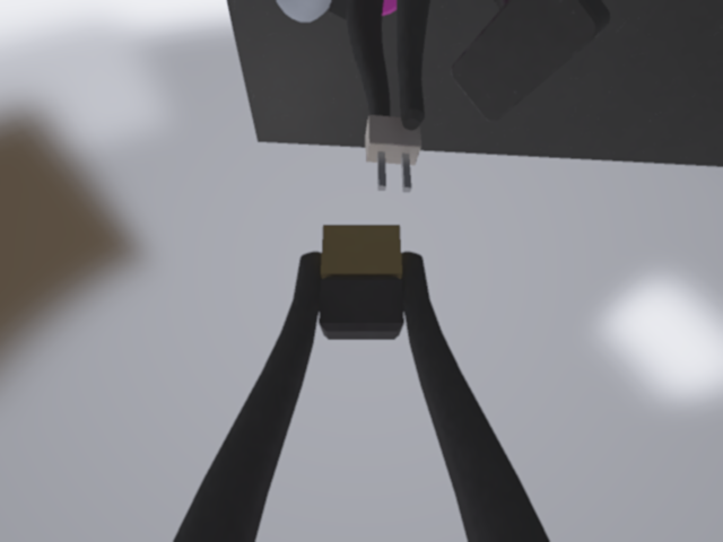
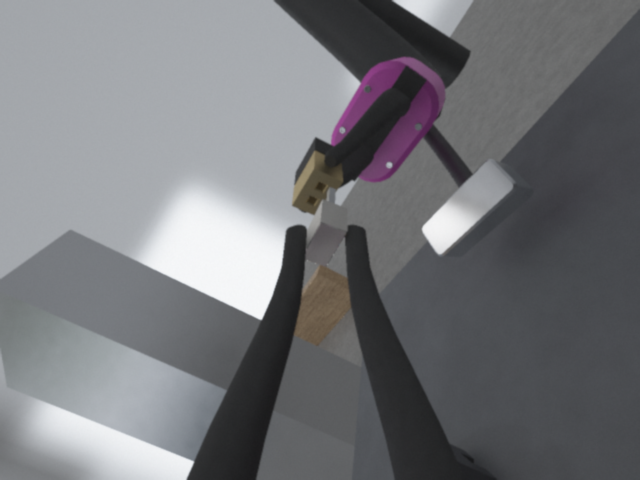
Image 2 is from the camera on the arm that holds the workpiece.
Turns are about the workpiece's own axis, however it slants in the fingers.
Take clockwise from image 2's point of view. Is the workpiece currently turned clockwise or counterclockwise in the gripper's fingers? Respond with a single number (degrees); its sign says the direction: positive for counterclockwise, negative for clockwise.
-23
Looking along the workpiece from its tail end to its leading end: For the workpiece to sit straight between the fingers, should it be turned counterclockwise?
Yes
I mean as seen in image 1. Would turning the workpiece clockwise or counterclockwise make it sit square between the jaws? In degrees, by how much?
Clockwise, 23°
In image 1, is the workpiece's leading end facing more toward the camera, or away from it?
Toward
